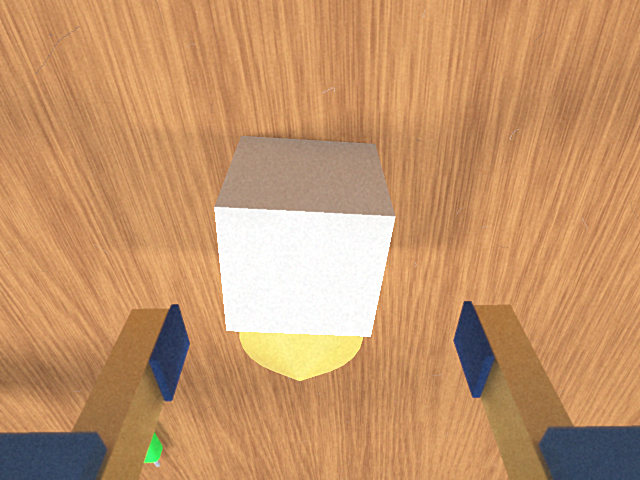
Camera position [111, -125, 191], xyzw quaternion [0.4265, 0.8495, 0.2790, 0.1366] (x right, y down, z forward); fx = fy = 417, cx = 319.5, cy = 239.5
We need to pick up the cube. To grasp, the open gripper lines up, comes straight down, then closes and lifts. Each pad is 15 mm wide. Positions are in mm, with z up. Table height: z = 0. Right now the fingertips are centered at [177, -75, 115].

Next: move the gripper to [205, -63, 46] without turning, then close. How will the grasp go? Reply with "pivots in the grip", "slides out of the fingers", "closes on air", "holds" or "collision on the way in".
holds

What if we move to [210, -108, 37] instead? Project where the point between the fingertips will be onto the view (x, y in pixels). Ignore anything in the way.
[210, 196]

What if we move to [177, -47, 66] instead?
[377, 255]
